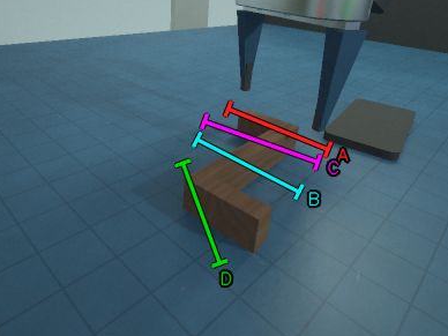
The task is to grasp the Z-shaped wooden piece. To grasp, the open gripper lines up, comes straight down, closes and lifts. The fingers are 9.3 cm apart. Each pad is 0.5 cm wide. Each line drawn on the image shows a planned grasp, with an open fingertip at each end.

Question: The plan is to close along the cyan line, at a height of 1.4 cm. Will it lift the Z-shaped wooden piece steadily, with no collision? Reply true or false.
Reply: true
